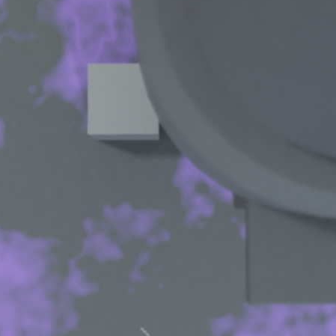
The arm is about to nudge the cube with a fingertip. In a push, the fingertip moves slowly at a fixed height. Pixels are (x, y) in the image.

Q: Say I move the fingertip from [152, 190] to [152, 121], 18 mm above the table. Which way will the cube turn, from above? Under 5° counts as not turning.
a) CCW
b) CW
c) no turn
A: a
